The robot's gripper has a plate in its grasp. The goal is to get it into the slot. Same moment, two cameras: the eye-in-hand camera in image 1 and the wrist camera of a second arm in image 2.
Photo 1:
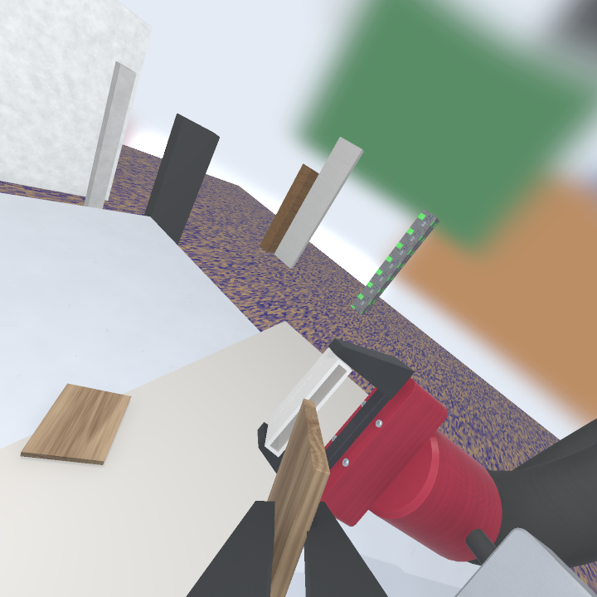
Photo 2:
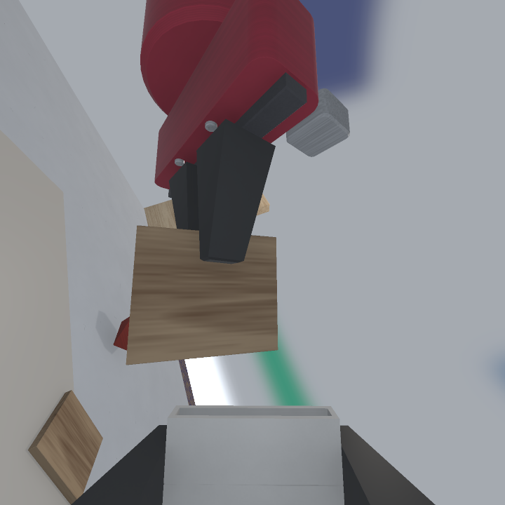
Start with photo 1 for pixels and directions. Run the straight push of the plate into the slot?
No. Twist the plate 21° clockwise, as seen from its tail end. Shift the plate 12.4 mm right and 14.7 mm to the near side. Then push it straight in.
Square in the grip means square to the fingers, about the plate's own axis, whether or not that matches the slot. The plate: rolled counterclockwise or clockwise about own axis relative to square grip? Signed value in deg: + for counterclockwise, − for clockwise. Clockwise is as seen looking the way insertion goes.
-18
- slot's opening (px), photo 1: (308, 408)
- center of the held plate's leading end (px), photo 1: (288, 456)
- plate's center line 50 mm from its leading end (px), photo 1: (289, 549)
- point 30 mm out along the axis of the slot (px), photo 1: (312, 435)
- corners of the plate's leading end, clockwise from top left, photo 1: (303, 398), (314, 401), (273, 514), (263, 511)
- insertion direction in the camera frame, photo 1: [-0.03, -0.04, 1.00]
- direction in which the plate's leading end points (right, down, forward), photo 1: [-0.04, -0.05, 1.00]
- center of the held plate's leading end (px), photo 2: (209, 355)
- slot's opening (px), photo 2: (253, 411)
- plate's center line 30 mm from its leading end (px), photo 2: (211, 285)
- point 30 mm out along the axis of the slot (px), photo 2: (253, 336)
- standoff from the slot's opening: 22.5 mm
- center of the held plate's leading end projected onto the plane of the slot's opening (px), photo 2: (207, 412)
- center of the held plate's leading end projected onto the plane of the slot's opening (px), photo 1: (288, 433)
